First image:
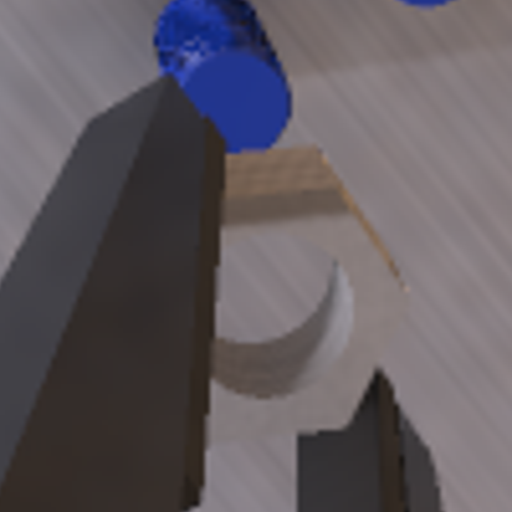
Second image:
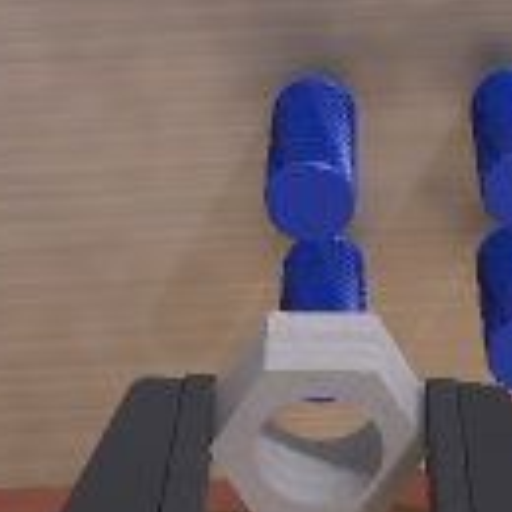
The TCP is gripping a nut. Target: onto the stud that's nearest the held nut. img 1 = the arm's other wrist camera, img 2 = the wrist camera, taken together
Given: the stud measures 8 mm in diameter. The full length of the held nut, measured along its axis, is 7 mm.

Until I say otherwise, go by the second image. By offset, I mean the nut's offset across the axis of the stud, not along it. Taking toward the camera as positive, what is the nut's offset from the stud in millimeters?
1.5 mm
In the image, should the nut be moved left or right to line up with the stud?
Left
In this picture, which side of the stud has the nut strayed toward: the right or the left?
It has strayed toward the right.
